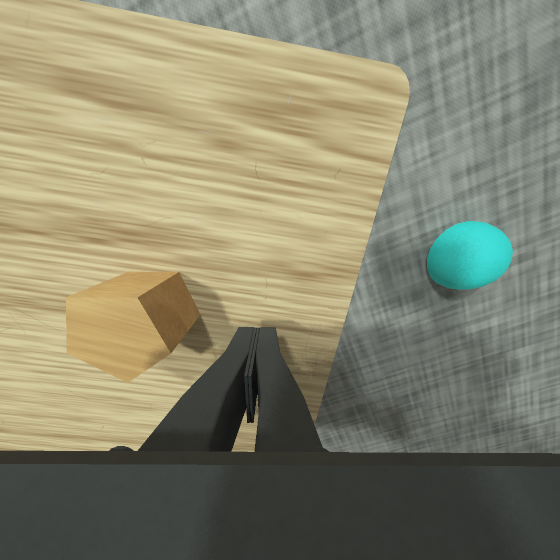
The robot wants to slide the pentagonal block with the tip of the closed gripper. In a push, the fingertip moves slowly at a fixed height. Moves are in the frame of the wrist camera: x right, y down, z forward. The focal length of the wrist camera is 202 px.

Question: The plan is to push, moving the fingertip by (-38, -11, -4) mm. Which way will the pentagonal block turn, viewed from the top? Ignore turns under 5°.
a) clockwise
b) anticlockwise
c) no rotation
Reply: c

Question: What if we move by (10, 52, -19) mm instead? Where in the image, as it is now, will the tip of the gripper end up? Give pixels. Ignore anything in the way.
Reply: (276, 497)
